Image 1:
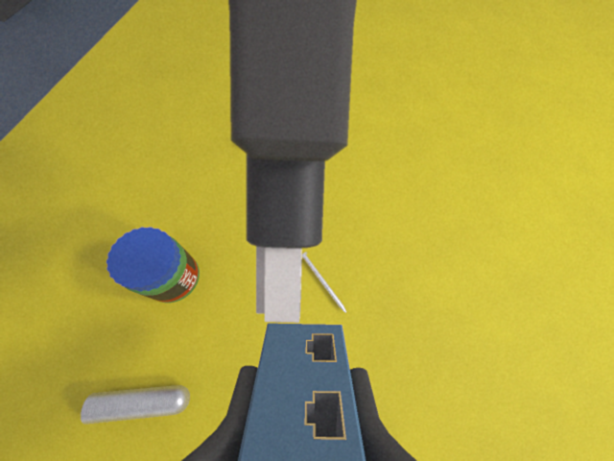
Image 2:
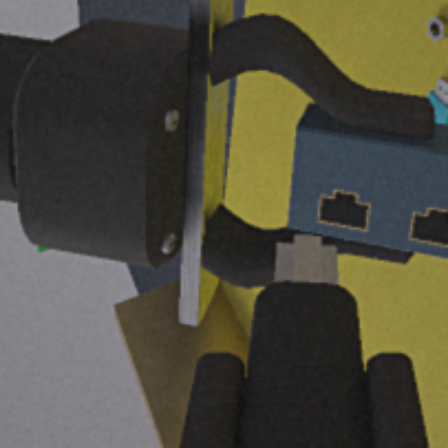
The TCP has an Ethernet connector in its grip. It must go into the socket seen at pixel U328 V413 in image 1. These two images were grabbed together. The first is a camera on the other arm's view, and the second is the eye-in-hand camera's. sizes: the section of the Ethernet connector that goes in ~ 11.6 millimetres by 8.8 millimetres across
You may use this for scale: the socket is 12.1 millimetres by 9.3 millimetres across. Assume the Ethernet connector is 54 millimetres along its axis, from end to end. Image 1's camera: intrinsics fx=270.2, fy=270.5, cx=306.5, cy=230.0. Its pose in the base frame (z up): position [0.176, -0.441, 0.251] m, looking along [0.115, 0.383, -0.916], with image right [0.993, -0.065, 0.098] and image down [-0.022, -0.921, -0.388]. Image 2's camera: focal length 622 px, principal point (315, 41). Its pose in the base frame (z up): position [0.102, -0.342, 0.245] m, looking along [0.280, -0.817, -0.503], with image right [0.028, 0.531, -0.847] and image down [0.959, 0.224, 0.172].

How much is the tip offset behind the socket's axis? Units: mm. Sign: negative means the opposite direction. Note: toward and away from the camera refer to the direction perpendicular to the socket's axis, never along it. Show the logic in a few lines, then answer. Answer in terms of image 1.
Image 1: tip at (284, 309), socket at (328, 413)
Image 2: tip at (305, 258), socket at (343, 213)
Let g be the gap along the axis, d the offset away from image 1's camera, and s the offset to the right in image 1
s ≈ -11.1 mm
In image 1 it looks 17.0 mm out along the axis: 0.59 g + 0.8 d + 0.09 s = 17.0
In image 2 it looks -4.8 mm across the axis (right is positive): 0.99 d + 0.1 s = -4.8
Solving: g = 35.6 mm, d = -3.7 mm
Final answer: -3.7

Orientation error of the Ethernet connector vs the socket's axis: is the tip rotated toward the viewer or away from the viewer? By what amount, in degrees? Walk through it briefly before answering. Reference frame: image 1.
If it were straight, the Ethernet connector would be seen about 54° from end-on
It's seen about 65° from end-on
Its back end leans 65 - 54 = 11° away from the viewer, so its tip points toward the viewer
Final answer: 11 degrees toward
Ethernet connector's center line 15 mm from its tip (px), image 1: (285, 239)
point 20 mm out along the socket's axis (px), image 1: (331, 355)
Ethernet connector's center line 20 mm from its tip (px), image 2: (305, 335)
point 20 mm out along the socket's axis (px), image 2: (330, 260)
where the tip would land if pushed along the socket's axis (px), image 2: (334, 172)
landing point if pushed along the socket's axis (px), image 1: (285, 425)

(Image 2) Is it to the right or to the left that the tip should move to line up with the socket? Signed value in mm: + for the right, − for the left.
5.1

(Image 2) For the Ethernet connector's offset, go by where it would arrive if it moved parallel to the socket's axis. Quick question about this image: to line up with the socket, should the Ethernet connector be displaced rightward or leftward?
It should be displaced rightward.
